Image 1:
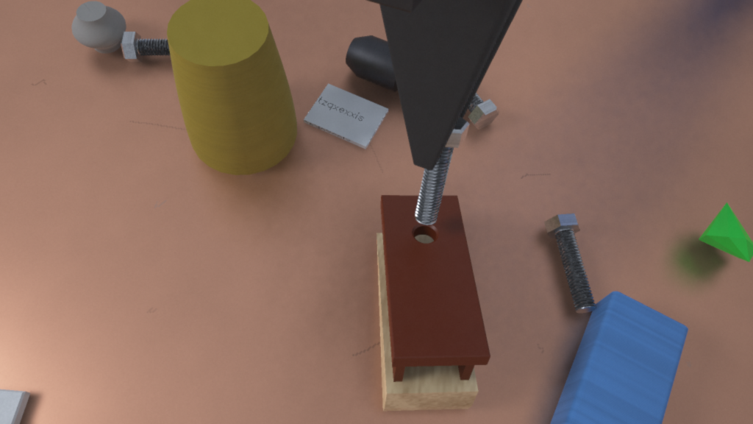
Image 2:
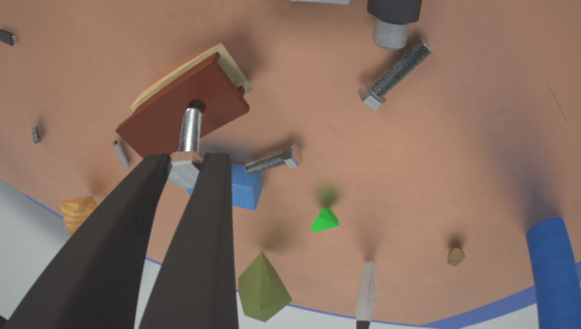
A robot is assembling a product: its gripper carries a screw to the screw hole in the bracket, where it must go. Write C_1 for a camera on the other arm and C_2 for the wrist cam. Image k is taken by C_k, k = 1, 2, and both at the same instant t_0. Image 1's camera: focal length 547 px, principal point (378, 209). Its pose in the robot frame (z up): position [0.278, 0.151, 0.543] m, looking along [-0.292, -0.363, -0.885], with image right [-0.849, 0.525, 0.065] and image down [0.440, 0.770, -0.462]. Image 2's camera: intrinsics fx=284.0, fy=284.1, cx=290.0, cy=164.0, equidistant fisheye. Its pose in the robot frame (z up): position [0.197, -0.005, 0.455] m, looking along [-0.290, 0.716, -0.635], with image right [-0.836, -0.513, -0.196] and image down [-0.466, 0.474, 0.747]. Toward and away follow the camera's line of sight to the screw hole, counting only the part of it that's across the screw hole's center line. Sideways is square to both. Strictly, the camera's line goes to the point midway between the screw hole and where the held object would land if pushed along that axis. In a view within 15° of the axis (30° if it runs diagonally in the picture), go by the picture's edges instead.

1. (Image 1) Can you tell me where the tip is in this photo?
(425, 218)
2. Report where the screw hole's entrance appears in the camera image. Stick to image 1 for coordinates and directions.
(425, 233)
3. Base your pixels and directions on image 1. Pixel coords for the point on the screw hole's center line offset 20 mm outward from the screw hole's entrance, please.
(432, 194)
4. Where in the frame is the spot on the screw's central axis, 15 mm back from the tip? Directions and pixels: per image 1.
(433, 184)
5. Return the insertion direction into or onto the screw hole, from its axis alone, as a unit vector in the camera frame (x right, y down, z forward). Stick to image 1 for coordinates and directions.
[-0.05, 0.68, 0.73]
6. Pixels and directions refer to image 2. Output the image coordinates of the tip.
(192, 115)
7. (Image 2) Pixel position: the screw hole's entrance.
(197, 108)
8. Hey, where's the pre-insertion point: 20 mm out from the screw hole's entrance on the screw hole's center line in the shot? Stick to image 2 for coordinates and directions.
(186, 133)
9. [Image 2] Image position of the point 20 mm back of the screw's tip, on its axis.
(189, 141)
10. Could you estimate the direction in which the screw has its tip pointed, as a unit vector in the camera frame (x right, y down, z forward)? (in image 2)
[-0.20, -0.66, 0.73]
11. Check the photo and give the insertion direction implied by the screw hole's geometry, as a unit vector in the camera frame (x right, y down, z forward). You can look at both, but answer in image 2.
[-0.04, -0.67, 0.74]
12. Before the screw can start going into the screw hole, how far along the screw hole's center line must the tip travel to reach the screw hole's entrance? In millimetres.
7.5 mm
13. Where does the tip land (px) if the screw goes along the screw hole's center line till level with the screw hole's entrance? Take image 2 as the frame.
(196, 106)
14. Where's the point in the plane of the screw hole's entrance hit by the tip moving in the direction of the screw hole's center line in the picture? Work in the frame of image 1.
(423, 232)
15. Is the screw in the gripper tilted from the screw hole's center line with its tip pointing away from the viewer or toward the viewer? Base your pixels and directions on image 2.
Away
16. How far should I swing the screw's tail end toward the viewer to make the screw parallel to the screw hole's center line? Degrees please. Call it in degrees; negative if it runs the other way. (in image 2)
-5.3
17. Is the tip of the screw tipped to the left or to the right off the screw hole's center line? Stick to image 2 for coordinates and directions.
Left
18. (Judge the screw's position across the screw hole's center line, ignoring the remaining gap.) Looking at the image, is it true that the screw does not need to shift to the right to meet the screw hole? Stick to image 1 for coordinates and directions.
No
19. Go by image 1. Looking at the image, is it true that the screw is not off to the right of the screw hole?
Yes
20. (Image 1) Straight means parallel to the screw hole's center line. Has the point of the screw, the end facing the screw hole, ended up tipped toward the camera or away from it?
Toward the camera
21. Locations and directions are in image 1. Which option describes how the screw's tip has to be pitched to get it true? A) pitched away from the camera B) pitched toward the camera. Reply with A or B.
A
